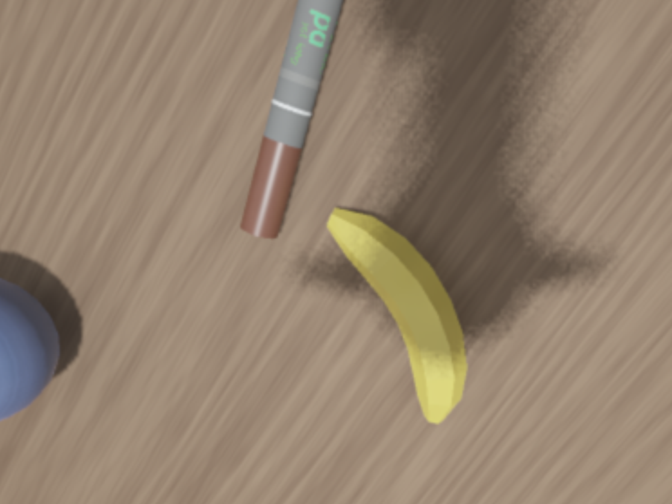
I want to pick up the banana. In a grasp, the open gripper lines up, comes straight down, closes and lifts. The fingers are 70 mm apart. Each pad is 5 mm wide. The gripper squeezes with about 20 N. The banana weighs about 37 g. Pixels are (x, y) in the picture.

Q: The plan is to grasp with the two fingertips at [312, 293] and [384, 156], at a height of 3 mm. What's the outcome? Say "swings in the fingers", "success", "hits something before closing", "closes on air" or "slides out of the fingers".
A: success
